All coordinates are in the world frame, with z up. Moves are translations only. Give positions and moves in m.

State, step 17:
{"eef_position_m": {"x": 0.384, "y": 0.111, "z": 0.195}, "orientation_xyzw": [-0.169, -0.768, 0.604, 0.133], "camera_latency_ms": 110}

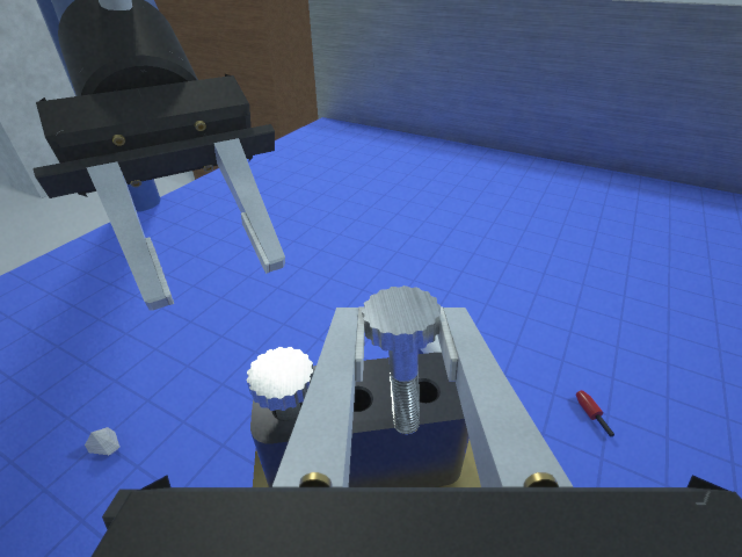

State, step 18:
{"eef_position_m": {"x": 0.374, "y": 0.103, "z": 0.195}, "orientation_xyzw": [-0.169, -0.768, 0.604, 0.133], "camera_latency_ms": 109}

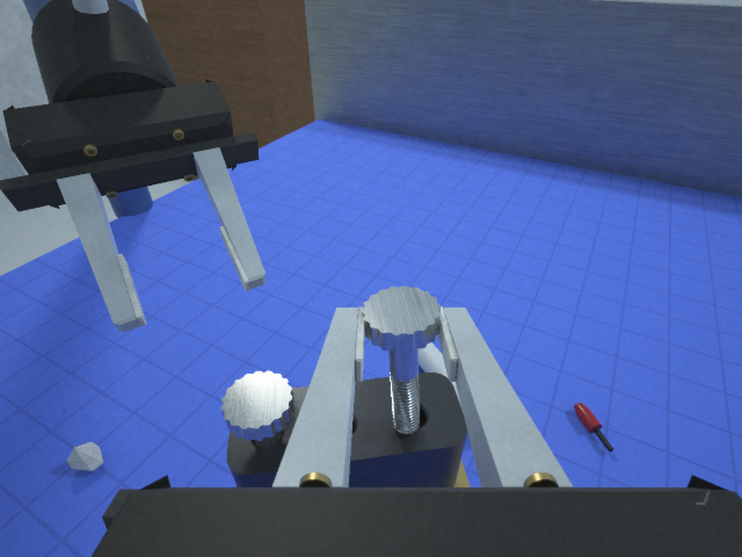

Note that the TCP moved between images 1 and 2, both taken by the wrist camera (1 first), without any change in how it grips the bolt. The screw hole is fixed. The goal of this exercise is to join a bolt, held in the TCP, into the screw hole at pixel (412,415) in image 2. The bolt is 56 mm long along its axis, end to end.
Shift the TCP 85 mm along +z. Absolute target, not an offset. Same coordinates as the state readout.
{"x": 0.374, "y": 0.103, "z": 0.280}
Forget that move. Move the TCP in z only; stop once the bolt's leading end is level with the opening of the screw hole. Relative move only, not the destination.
{"x": 0.000, "y": 0.000, "z": -0.001}
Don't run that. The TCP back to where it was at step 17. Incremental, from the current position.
{"x": 0.010, "y": 0.008, "z": 0.000}
